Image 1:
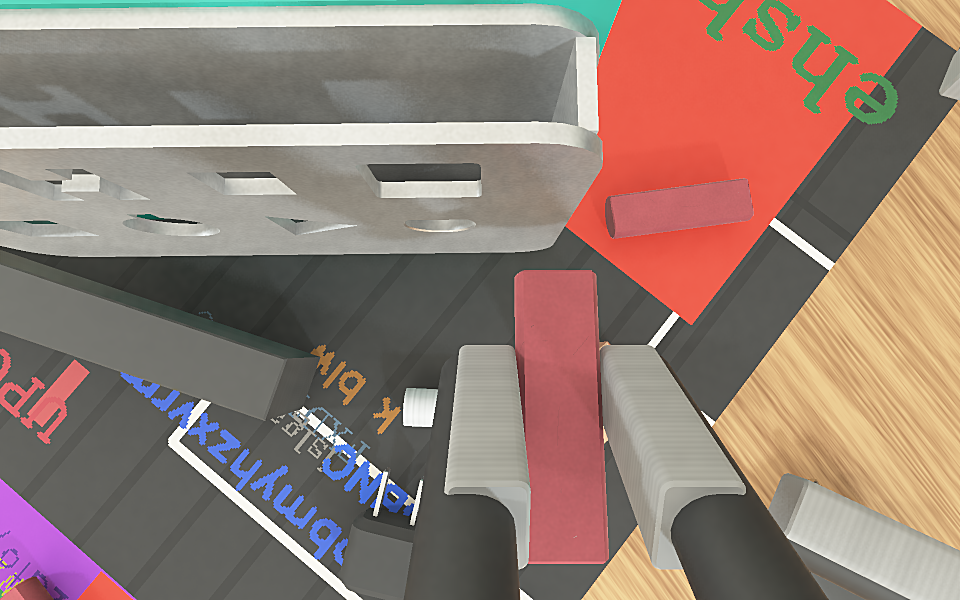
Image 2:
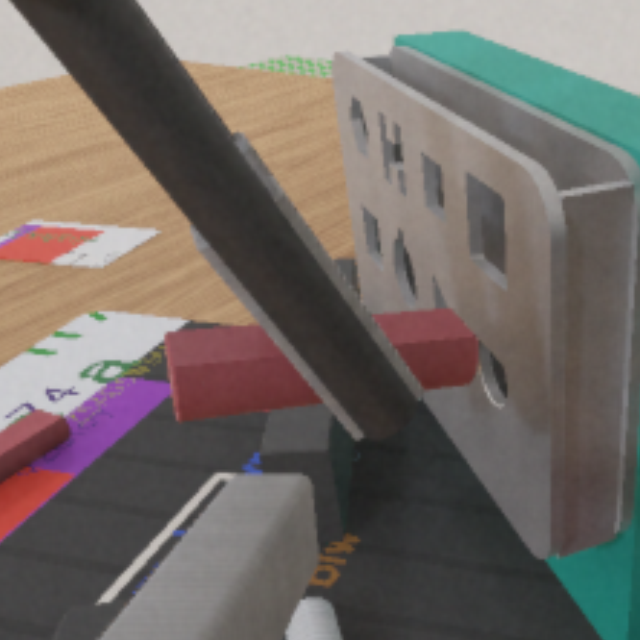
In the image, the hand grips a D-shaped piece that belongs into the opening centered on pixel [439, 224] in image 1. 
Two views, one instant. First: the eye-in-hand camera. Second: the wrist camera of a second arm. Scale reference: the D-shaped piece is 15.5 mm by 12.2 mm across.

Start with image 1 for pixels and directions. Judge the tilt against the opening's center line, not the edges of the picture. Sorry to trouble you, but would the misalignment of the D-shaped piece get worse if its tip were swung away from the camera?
Yes
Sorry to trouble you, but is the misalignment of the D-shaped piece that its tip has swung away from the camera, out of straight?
Yes
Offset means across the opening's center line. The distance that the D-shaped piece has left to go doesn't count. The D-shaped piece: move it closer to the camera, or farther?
Farther
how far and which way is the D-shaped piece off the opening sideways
24.0 mm right
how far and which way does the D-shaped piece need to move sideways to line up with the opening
24.0 mm left
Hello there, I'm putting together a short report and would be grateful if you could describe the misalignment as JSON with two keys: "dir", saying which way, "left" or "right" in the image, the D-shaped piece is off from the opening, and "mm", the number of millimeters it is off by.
{"dir": "right", "mm": 24.0}
